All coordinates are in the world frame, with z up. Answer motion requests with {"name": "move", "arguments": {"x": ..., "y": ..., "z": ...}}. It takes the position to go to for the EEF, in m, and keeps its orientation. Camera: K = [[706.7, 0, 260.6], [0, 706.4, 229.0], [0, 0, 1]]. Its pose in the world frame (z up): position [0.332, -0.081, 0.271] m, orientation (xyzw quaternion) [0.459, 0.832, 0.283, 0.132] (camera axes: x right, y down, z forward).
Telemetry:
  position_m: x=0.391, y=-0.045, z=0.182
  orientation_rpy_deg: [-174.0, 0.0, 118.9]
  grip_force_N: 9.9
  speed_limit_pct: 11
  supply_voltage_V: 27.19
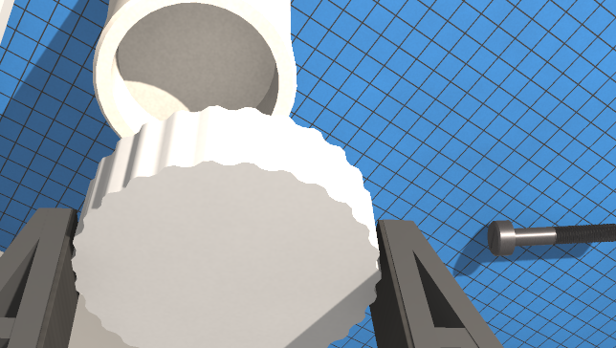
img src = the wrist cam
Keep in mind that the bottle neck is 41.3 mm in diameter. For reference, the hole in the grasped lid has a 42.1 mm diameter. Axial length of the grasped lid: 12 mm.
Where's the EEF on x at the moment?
0.391 m
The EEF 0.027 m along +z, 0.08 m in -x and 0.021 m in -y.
{"name": "move", "arguments": {"x": 0.311, "y": -0.066, "z": 0.209}}
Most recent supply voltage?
27.19 V
